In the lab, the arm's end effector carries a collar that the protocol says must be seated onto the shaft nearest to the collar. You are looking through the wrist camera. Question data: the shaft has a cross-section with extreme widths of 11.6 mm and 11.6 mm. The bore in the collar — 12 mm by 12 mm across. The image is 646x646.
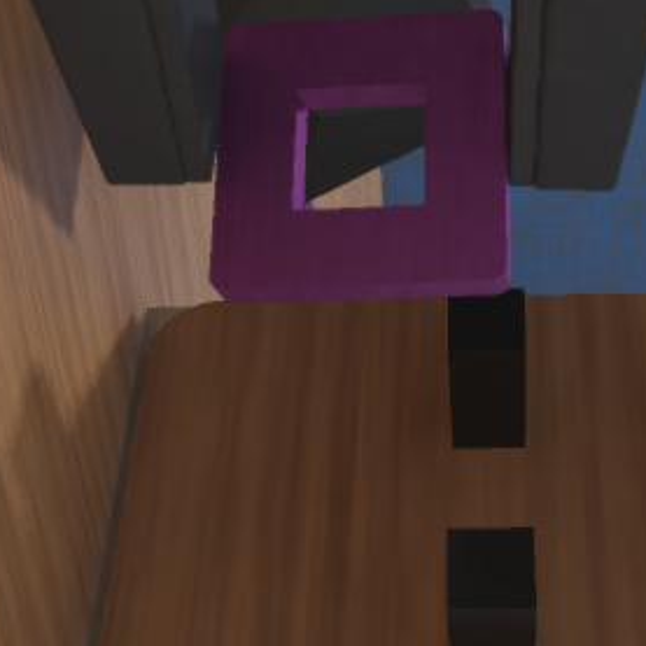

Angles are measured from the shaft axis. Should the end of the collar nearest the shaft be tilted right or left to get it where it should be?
left

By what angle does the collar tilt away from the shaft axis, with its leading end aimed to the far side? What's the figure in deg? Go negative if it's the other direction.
20

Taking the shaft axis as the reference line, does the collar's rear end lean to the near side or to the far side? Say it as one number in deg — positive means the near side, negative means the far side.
20

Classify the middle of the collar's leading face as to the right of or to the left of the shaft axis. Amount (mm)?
left, 10.7 mm

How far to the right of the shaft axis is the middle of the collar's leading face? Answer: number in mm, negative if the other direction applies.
-10.7

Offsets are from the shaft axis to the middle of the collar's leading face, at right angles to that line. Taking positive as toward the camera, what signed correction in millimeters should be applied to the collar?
+1.3 mm

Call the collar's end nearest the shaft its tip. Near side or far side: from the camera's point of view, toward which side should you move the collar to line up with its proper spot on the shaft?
Near side

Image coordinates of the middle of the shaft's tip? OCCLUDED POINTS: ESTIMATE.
[490, 567]

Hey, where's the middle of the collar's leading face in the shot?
[367, 164]

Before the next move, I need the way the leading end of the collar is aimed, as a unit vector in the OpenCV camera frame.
[0.12, 0.38, 0.92]

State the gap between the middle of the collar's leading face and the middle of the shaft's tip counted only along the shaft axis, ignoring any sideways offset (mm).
76.5 mm

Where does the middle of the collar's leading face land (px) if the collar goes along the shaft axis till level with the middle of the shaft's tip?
[408, 564]
